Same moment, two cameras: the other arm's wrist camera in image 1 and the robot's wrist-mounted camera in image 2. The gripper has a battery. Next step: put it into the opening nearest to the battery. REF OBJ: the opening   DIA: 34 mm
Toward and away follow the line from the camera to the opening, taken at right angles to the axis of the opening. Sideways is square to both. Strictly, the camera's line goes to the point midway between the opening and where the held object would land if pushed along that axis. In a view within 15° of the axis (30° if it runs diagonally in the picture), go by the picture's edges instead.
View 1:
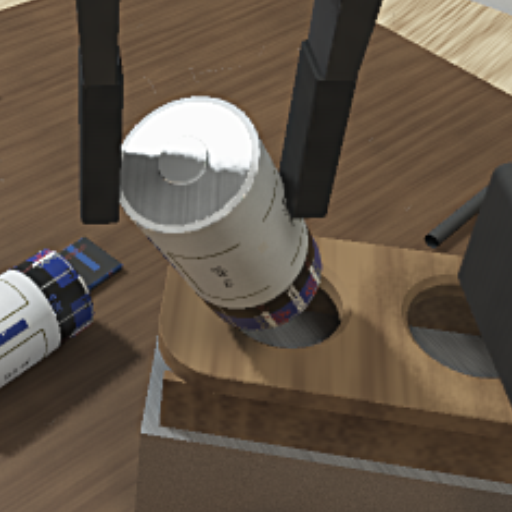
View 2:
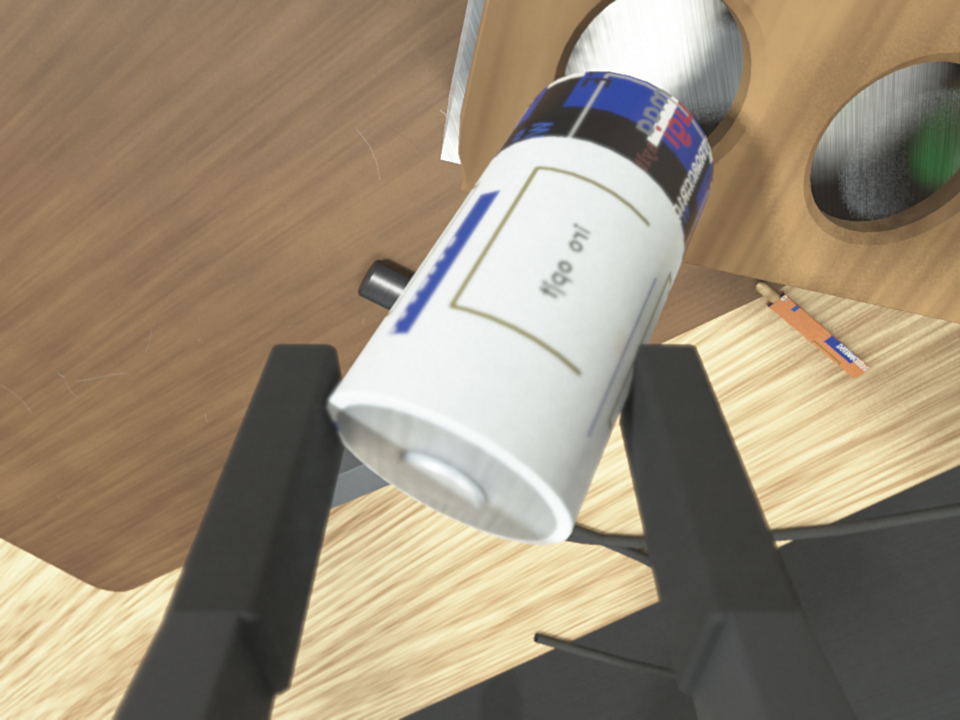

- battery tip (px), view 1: (259, 271)
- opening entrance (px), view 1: (283, 296)
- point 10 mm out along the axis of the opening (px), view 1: (288, 271)
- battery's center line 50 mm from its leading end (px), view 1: (200, 185)
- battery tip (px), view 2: (612, 162)
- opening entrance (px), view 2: (657, 92)
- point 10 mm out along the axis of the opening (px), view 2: (669, 111)
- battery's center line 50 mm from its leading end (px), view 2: (482, 404)
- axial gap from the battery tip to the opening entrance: 16.8 mm
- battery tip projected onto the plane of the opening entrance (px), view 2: (598, 126)
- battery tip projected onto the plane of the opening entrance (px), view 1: (252, 313)
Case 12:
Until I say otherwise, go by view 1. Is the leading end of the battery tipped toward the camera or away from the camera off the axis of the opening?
away
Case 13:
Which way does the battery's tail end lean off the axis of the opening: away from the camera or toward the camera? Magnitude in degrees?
toward, 26 deg
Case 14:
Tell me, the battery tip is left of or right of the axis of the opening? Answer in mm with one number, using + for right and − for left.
-7.5
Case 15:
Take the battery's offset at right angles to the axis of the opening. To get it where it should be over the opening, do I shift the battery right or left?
right
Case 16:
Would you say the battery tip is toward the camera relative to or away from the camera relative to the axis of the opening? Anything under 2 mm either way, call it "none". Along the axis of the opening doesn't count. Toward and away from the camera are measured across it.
toward
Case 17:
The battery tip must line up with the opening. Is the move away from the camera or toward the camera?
away
